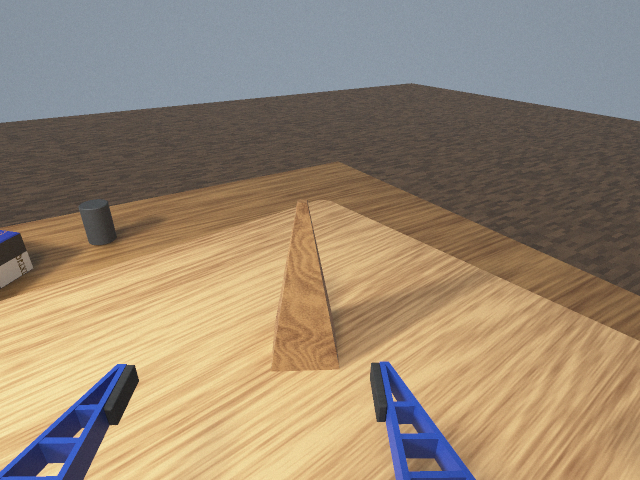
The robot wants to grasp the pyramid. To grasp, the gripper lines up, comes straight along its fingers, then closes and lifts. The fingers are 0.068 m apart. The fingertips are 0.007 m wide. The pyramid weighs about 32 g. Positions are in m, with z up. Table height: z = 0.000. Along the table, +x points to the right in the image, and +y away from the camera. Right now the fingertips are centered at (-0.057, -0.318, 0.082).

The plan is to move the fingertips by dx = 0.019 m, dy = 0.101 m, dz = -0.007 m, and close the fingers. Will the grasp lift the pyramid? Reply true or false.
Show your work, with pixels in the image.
Open fingertips: (253, 234) and (385, 234)
Their height above the table: 0.075 m
Way in: clear.
The fingers overlap it by 0.007 m from their tips.
Width at the pads: 0.013 m
Once gripped, the pads press on it about 10° from head-on.
Weight: about 32 g
Center of mass: (304, 310)
The pads can hold that.
Answer: true

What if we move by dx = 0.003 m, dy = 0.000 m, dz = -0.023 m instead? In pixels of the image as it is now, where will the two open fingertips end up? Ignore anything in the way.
(161, 425) and (375, 422)
